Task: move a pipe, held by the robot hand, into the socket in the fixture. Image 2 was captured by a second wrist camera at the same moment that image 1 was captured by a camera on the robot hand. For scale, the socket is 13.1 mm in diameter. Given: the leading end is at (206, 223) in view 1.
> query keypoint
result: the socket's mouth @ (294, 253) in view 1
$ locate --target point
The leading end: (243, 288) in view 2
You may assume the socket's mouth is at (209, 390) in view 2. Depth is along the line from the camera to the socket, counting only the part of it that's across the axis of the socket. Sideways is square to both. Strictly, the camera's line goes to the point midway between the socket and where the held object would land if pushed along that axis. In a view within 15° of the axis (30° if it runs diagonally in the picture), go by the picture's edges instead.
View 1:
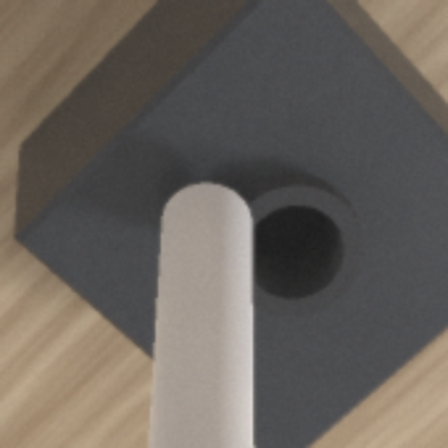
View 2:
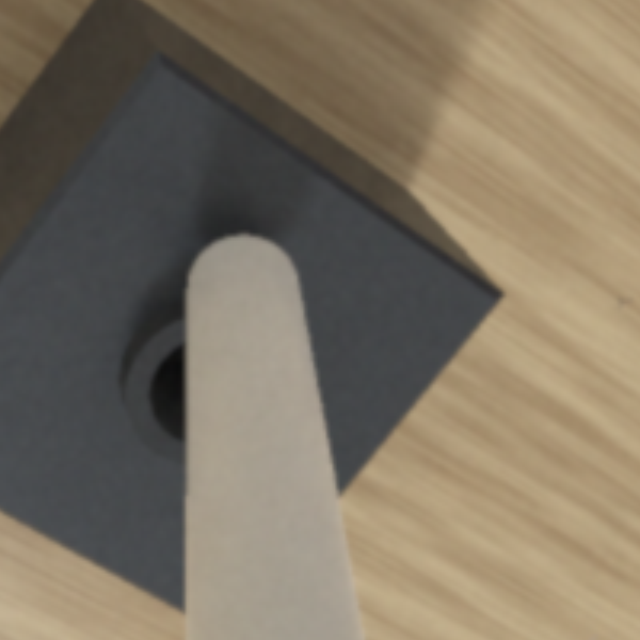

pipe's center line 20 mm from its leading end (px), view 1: (204, 315)
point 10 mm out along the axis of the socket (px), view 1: (303, 285)
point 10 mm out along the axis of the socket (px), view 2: (229, 435)
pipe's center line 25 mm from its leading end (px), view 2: (251, 384)
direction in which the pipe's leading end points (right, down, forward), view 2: [0.00, -0.29, 0.96]
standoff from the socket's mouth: 1.3 mm
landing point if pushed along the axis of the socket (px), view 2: (240, 283)
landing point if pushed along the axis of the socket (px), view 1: (206, 219)
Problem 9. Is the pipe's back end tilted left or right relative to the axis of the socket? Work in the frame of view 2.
left
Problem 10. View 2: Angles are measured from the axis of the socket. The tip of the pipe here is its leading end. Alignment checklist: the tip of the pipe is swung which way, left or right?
right
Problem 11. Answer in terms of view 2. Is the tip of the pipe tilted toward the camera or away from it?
away
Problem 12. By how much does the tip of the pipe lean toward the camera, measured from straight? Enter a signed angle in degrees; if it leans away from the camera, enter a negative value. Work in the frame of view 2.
-7°
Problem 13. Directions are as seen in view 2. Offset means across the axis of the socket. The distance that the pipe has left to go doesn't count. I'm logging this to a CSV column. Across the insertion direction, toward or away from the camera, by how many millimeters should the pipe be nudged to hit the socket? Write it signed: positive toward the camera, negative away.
-9.9
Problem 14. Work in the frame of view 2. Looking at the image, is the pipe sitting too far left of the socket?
No
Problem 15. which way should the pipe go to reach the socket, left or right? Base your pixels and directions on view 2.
left
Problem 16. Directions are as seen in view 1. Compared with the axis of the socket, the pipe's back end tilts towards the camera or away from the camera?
away
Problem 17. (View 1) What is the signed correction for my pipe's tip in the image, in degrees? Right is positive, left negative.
-7°
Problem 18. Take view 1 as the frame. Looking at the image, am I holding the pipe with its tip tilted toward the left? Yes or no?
No
